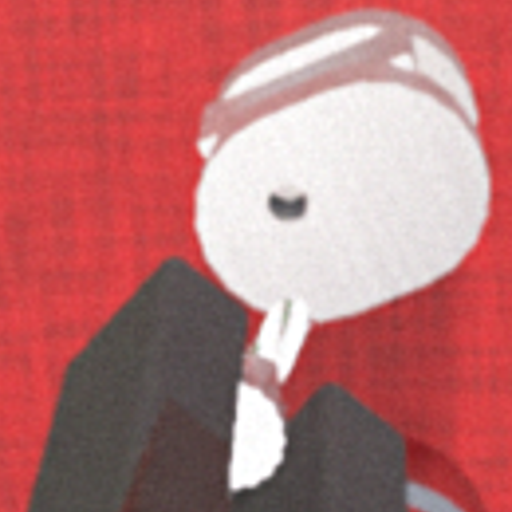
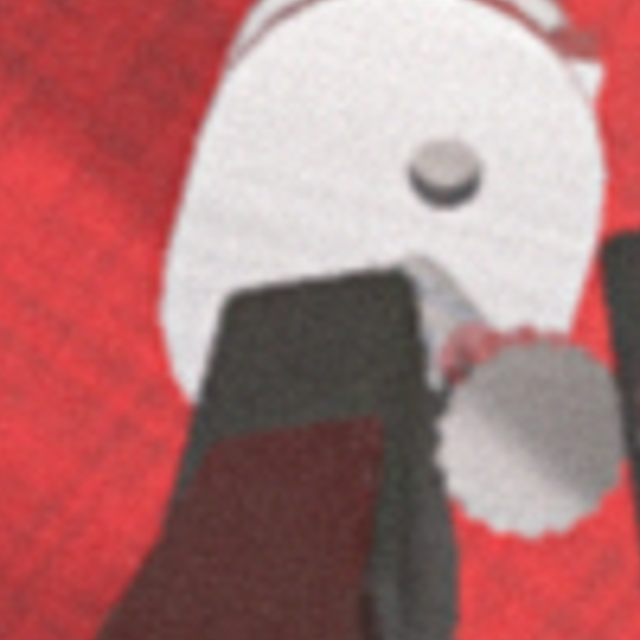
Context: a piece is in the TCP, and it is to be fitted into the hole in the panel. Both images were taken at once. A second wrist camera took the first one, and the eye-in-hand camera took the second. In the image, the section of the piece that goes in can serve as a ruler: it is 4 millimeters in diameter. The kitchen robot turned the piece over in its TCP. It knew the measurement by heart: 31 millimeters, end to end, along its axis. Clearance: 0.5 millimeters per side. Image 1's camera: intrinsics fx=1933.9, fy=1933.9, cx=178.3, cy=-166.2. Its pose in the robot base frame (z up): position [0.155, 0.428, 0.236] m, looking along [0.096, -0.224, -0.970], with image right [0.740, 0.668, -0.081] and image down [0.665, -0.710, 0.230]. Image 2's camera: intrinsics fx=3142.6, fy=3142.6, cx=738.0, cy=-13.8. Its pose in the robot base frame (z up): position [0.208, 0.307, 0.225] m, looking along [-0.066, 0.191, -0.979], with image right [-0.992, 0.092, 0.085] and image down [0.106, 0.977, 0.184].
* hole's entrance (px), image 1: x=288, y=203
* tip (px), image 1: x=292, y=315
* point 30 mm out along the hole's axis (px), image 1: x=280, y=326
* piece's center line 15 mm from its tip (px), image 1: x=264, y=367
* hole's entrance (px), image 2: x=445, y=174
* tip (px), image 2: x=414, y=283
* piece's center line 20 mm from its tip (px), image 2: x=487, y=377
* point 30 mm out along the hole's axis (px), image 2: x=442, y=305
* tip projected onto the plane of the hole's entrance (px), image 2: x=420, y=176
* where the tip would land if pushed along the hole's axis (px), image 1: x=297, y=212

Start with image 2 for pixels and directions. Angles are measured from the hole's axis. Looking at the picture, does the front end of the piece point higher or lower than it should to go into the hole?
lower

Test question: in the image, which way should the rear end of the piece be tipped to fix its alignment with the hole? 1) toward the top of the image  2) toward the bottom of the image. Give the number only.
2

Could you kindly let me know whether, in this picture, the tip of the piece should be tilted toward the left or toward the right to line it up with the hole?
The tip should be tilted toward the right.

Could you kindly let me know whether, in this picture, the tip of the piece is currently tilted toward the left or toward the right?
The tip is tilted toward the left.

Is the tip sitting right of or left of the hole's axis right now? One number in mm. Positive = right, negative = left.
-1.6
